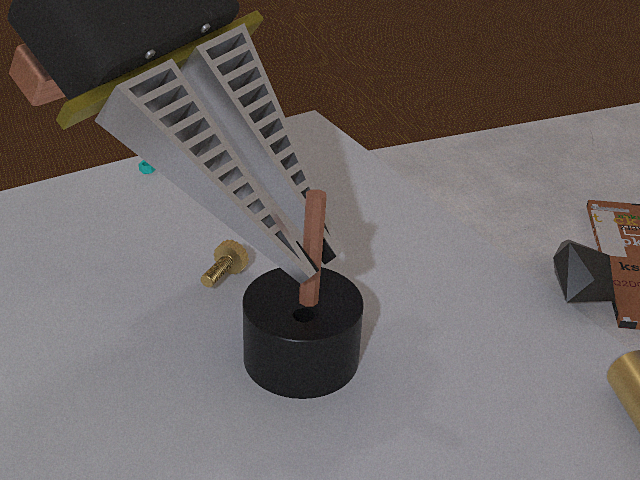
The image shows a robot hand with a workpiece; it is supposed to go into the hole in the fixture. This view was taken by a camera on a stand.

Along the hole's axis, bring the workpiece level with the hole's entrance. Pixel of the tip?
x=308, y=306
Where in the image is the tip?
x=308, y=301
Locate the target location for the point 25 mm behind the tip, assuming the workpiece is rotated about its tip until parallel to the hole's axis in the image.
x=310, y=258
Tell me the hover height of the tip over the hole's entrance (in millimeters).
3.6 mm
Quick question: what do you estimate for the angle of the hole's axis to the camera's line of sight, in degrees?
50°
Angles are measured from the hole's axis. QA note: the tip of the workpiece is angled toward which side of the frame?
Left
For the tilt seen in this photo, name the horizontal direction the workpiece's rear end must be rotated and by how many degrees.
Left, 2°
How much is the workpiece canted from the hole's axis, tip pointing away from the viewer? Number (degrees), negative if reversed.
-5
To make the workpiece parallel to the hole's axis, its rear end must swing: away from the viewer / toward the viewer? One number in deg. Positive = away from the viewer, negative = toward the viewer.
-5
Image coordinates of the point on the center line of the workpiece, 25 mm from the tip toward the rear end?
x=311, y=256
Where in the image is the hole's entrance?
x=303, y=315
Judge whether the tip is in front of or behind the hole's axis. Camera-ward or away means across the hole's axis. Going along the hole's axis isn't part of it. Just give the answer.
behind
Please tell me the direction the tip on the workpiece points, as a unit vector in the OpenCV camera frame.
[-0.07, 0.86, 0.50]
